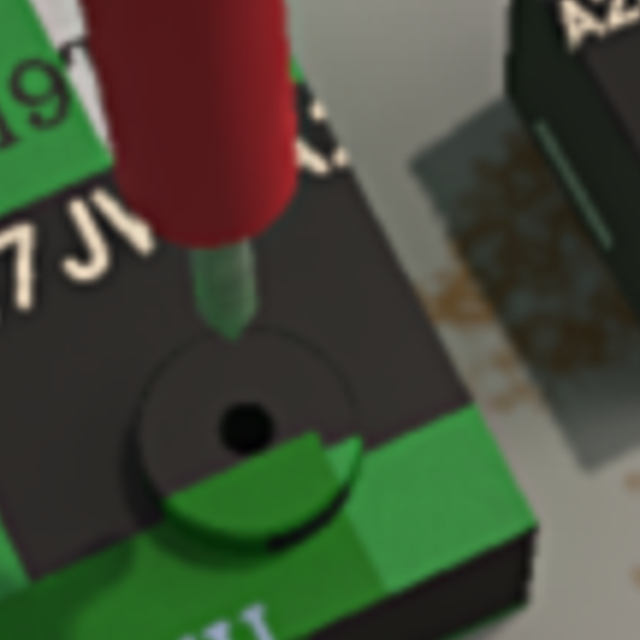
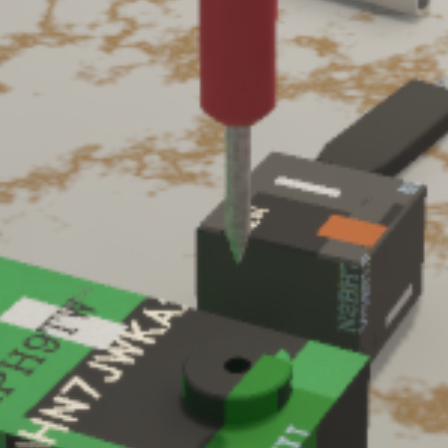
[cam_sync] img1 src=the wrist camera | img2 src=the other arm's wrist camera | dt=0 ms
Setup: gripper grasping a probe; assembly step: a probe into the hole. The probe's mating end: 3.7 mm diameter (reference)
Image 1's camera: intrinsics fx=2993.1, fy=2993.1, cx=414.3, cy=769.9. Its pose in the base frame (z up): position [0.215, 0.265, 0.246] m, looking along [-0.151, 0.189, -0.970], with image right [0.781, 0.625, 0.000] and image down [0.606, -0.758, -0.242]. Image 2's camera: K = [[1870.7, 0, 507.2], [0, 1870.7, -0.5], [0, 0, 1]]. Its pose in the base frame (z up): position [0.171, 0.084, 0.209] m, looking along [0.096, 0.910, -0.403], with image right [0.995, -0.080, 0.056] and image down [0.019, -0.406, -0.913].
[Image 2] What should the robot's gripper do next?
It's lined up and straight, so push it straight in.
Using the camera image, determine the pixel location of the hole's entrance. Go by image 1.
(246,429)
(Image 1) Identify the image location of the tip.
(232,335)
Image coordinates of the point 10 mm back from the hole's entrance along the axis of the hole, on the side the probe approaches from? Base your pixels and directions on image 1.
(238,377)
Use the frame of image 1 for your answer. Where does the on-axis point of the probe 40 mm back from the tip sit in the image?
(188,42)
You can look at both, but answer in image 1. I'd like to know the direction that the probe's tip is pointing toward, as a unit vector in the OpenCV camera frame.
[0.00, 0.24, 0.97]
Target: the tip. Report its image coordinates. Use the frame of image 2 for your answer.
(238,262)
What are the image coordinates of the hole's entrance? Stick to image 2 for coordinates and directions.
(237,365)
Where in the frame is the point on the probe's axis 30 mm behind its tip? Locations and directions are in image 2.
(238,74)
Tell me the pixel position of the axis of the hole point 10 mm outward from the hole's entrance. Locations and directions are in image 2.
(237,308)
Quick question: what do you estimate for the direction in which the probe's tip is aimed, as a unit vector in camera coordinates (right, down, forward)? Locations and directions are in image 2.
[-0.06, 0.91, 0.40]
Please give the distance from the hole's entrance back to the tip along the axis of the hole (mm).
17.8 mm
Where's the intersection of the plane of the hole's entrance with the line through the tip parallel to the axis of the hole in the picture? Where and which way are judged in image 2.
(238,365)
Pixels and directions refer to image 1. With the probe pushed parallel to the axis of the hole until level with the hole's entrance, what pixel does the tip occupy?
(247,431)
